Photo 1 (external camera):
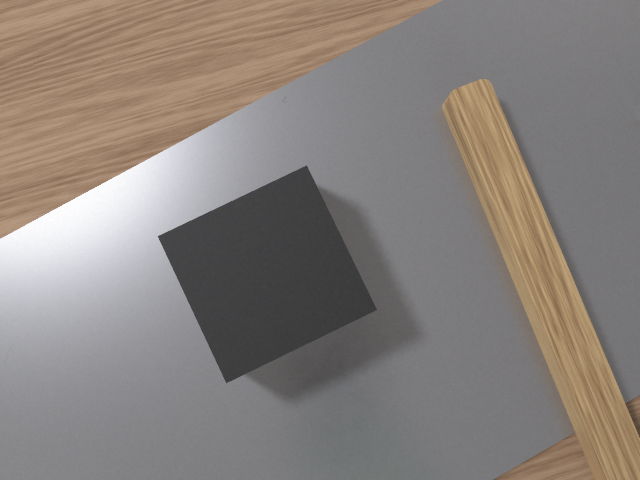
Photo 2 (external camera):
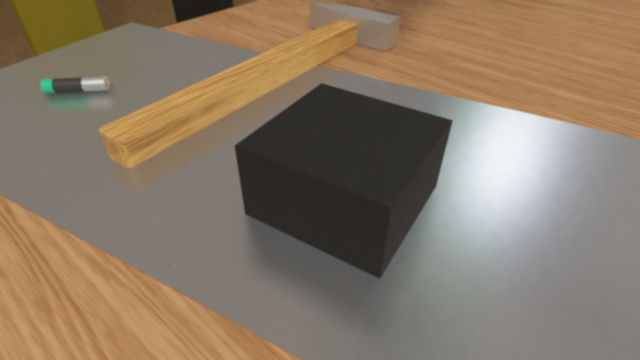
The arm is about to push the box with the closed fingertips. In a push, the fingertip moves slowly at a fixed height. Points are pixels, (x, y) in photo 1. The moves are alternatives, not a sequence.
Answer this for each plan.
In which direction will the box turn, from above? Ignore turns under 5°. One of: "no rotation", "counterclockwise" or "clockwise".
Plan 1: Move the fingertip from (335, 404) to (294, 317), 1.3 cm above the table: no rotation
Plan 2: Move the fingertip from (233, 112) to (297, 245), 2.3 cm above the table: clockwise
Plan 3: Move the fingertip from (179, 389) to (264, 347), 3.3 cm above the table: counterclockwise
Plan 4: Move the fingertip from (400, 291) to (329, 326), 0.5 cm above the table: clockwise
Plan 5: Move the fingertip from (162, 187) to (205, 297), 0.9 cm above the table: counterclockwise
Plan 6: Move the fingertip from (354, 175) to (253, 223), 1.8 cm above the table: counterclockwise
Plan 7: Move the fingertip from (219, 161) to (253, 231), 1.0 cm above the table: no rotation
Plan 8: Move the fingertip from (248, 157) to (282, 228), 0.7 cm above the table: clockwise
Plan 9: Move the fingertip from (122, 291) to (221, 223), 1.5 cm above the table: clockwise
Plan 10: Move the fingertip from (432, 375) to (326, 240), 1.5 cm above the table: counterclockwise
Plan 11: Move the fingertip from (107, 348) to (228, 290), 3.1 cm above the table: no rotation
